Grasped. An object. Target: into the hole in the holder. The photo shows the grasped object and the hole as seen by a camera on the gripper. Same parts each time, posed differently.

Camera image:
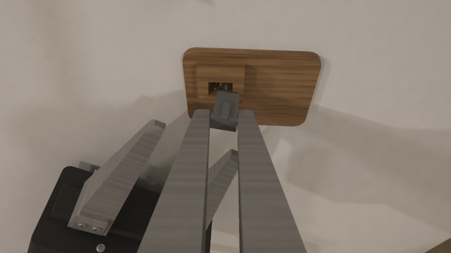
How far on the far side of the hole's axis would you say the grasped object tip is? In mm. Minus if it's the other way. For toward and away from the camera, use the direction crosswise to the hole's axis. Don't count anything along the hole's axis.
3.4
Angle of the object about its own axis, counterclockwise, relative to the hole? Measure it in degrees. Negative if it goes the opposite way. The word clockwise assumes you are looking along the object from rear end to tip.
-5
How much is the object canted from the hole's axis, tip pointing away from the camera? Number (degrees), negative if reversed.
-5
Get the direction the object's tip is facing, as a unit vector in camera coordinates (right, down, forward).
[0.13, -0.81, 0.58]

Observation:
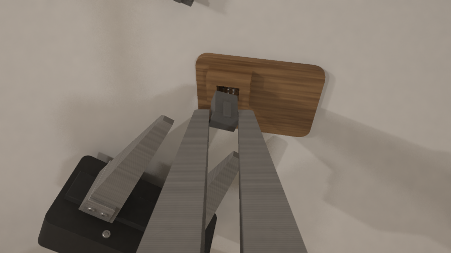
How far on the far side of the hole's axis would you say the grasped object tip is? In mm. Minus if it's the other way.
-3.8
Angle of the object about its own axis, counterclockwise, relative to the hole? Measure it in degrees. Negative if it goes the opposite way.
-18
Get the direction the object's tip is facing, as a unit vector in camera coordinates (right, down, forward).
[0.00, -0.74, 0.67]

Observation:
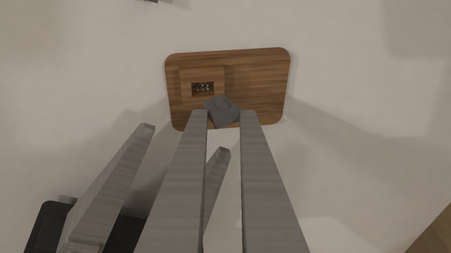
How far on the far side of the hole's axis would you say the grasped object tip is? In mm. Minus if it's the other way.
2.1
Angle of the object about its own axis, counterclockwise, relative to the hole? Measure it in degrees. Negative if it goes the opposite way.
6
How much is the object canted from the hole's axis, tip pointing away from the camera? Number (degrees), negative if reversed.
13
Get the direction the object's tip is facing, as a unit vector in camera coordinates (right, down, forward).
[-0.38, -0.41, 0.83]
